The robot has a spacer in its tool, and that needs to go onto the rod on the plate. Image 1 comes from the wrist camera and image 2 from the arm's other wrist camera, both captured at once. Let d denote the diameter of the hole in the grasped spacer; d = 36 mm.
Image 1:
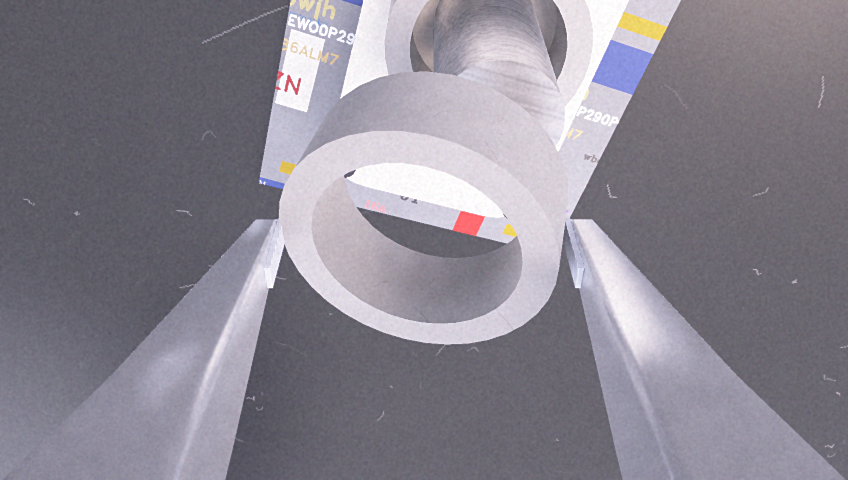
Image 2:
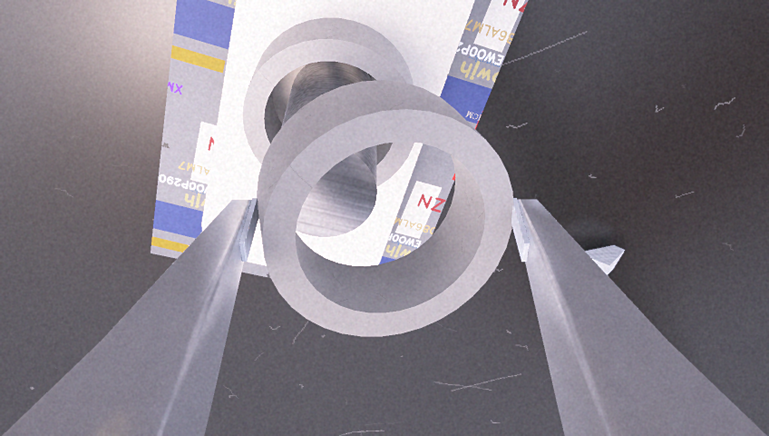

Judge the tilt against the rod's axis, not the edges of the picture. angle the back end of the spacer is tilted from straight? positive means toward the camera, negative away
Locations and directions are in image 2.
+7.1°
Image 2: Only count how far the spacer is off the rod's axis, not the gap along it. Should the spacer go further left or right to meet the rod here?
left
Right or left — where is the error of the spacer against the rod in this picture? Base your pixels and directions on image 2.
Right
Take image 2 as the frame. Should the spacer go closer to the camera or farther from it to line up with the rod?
Farther
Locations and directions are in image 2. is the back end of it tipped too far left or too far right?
right
